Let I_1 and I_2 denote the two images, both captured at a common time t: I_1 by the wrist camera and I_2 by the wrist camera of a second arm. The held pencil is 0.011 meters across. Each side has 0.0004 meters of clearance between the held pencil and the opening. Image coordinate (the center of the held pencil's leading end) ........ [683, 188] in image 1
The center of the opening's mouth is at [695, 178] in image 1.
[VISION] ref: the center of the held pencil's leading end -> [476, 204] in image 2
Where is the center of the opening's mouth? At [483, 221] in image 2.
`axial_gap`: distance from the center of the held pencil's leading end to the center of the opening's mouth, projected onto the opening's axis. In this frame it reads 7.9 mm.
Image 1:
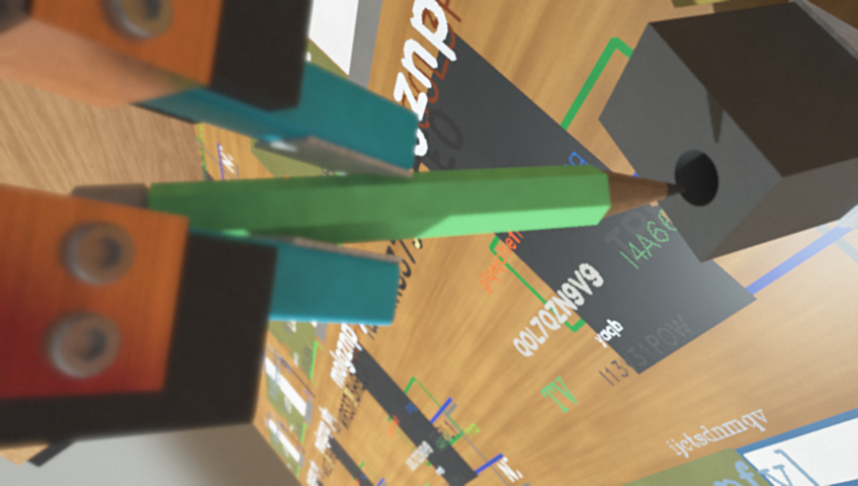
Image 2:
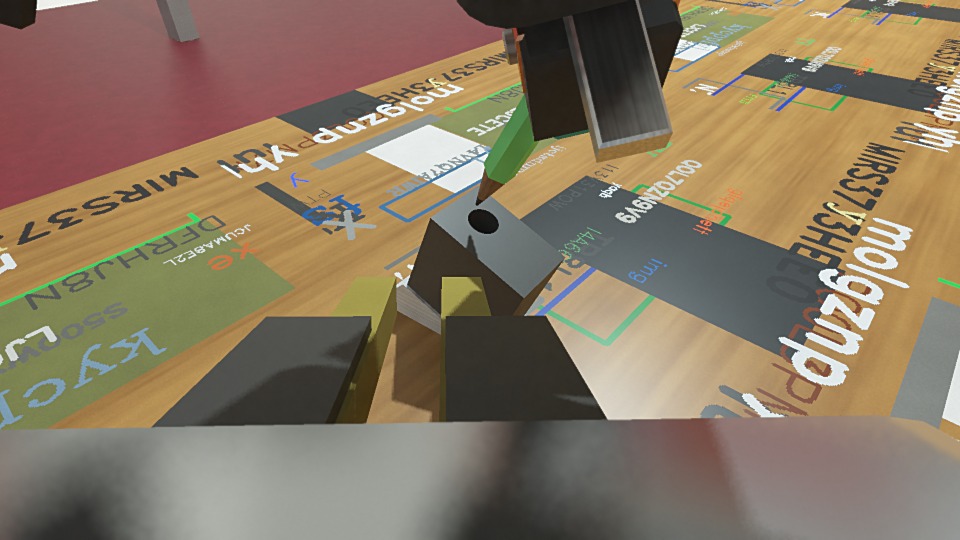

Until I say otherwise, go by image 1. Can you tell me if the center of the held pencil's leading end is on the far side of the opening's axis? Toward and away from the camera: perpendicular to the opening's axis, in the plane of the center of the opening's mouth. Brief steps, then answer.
Image 1: leading end at [683, 188], opening at [695, 178]
Image 2: leading end at [476, 204], opening at [483, 221]
Let g be the gap along the axis, d the offset away from image 1's camera, and s the offset downward in image 1
s ≈ 1.4 mm
In image 1 it looks 2.5 mm out along the axis: 0.73 g + 0.68 d = 2.5
In image 2 it looks -4.6 mm across the axis (right is positive): 0.77 d - 0.64 s = -4.6
Solving: g = 7.9 mm, d = -4.8 mm
Answer: No

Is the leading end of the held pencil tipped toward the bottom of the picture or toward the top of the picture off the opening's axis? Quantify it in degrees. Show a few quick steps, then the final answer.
Leading end at [683, 188]
50 mm back along its center line: [434, 203]
If it were straight, that would be at [444, 250]
The difference has a component of 47.6 px toward the top of the picture
At about 6.08 px/mm, that's 47.6 / 6.08 = 7.8 mm
Its back end leans asin(7.8 / 50) = 9° that way, so its leading end points toward the bottom of the picture
Answer: Down, 9°

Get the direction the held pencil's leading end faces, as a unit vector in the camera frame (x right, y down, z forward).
[0.95, -0.08, 0.31]

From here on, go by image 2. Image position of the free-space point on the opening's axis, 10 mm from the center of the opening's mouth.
[492, 202]

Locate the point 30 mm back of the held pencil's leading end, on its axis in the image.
[512, 149]

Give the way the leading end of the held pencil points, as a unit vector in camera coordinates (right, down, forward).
[-0.36, 0.45, 0.82]

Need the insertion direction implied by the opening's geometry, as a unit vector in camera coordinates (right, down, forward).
[-0.30, 0.58, 0.76]

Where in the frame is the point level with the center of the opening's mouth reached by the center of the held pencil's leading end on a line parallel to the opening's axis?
[470, 219]

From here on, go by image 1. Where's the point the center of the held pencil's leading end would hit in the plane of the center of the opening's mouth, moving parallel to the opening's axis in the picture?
[715, 180]
